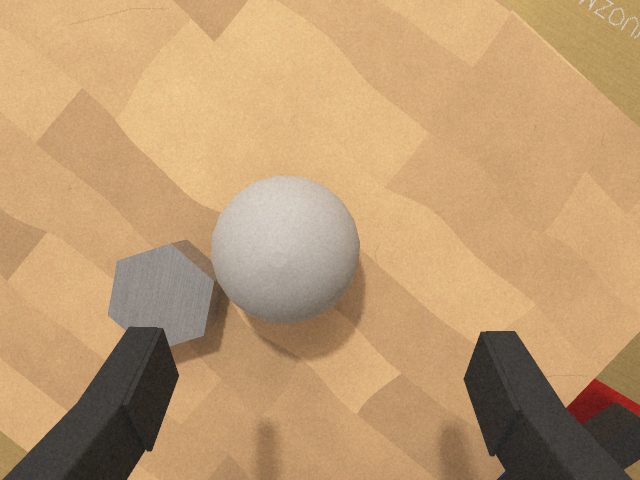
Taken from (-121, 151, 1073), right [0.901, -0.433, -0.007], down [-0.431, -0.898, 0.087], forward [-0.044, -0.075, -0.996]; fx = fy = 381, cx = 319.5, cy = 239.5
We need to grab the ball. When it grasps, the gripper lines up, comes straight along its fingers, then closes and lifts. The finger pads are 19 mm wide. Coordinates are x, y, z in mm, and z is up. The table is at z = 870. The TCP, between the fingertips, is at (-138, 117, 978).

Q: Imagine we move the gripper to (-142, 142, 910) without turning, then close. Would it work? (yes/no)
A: yes

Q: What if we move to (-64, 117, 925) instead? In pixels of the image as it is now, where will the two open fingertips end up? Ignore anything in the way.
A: (394, 220) and (593, 222)
